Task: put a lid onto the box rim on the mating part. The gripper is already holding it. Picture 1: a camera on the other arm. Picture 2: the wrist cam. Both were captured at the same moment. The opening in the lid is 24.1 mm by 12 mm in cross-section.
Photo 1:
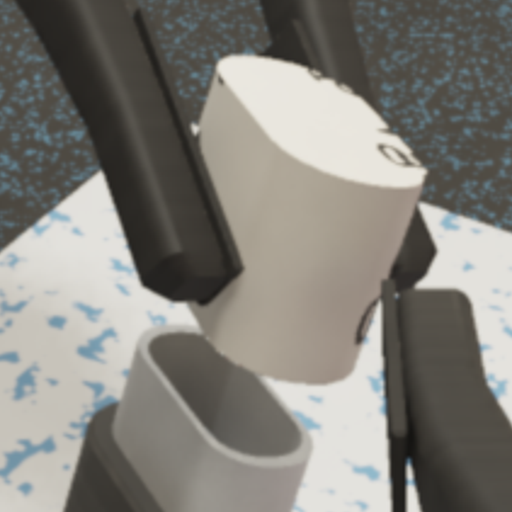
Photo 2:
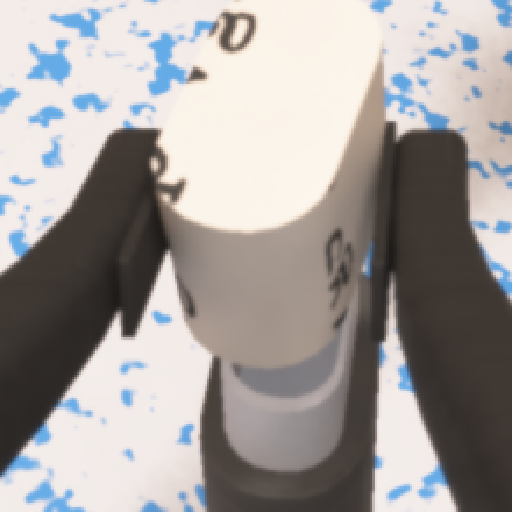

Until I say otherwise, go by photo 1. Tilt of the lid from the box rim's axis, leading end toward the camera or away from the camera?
toward
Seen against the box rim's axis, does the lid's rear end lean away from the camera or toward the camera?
away
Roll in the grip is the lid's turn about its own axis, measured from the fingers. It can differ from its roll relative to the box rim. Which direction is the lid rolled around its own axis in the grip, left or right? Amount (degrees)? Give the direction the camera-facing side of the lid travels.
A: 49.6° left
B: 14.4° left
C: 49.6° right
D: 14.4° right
B
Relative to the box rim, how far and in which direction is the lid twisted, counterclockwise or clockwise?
It's twisted 10.1° clockwise.
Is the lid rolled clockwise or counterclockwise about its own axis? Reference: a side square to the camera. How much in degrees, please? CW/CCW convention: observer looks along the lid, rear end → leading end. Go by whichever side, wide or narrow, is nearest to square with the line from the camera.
counterclockwise, 29.0°
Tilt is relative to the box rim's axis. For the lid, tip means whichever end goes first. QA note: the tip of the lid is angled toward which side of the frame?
Left
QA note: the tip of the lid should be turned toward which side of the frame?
Right
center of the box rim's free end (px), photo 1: (223, 391)
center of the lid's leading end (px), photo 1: (252, 308)
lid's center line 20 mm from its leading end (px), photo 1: (318, 119)
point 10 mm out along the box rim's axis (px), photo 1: (251, 304)
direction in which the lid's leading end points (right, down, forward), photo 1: [-0.29, 0.90, 0.31]
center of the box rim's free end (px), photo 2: (292, 301)
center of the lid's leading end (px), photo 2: (288, 240)
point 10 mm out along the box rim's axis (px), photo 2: (291, 238)
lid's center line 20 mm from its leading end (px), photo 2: (270, 99)
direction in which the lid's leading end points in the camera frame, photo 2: [0.06, 0.72, 0.69]
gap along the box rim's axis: 10 mm
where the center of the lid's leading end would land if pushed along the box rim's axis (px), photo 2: (289, 301)
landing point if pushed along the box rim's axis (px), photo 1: (226, 391)
